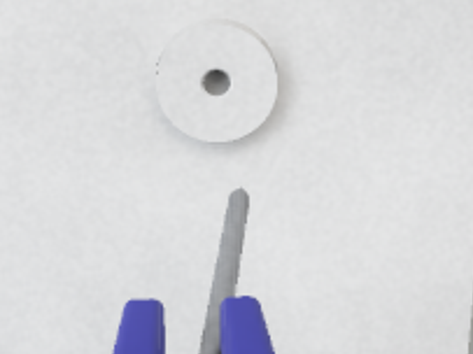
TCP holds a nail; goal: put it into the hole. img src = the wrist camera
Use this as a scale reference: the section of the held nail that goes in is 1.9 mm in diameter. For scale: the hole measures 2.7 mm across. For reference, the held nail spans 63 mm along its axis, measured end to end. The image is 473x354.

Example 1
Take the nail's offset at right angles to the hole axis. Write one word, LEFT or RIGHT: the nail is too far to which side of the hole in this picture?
RIGHT
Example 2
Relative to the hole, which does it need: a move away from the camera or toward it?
toward
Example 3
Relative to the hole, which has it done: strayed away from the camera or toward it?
away
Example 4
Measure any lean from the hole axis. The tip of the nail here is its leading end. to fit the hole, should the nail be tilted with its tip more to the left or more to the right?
left
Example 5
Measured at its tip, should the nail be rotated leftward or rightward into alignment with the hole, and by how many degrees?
Leftward, 3.7°
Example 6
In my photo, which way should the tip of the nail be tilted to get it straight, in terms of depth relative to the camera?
Toward the camera
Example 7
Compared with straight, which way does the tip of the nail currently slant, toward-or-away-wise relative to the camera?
Away from the camera
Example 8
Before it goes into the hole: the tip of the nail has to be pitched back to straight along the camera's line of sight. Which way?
Toward the lens
